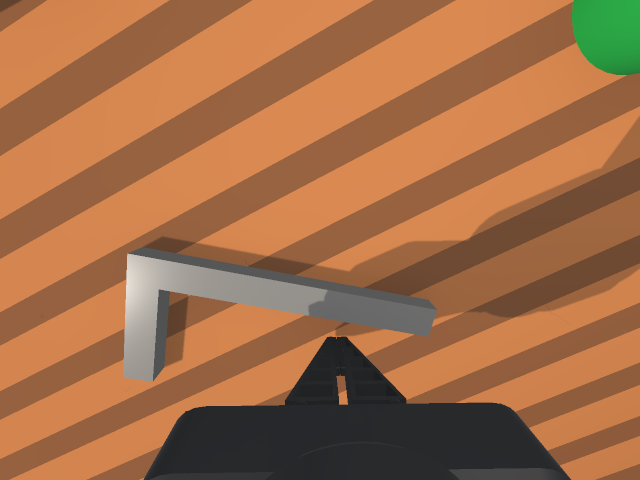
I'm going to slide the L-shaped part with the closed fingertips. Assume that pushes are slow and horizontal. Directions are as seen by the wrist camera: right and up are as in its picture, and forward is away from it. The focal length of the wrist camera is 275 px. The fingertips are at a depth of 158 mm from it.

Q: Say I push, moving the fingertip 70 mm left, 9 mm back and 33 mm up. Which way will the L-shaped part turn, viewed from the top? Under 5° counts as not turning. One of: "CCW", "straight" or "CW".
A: straight

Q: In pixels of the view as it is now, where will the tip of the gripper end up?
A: (209, 284)

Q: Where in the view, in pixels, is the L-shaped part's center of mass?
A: (248, 302)
